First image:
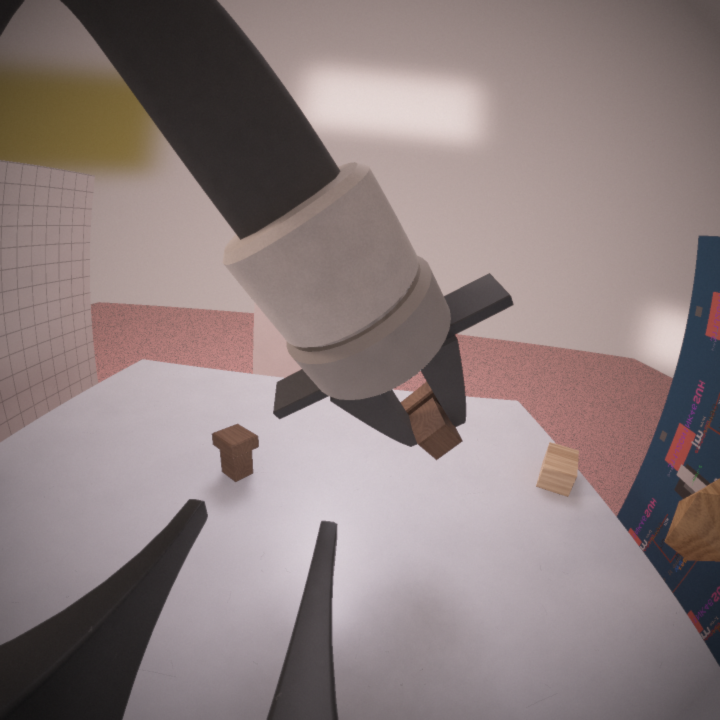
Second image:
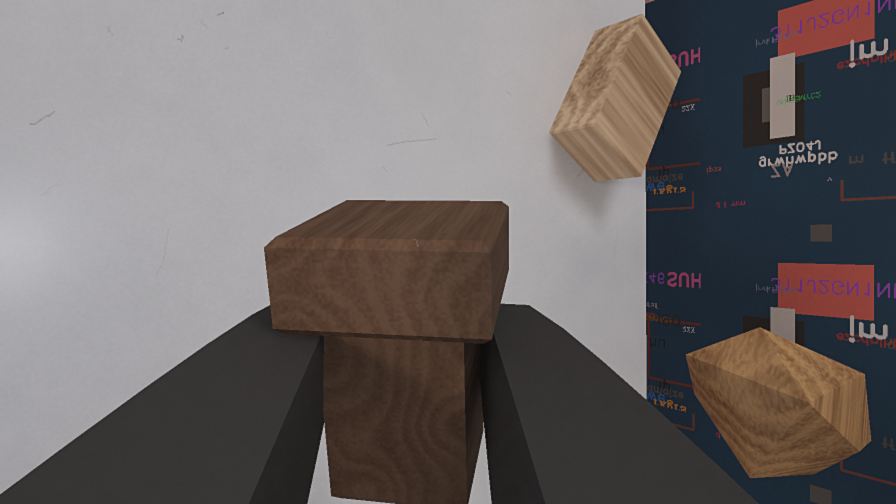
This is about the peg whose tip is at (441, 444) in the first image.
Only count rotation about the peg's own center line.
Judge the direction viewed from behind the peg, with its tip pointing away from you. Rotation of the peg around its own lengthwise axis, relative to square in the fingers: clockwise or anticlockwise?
clockwise
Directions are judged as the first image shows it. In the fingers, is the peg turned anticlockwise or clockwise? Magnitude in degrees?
anticlockwise, 12 degrees
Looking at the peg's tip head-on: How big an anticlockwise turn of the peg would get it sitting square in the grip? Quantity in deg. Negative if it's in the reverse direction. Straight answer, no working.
-12
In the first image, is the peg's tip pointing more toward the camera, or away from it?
toward
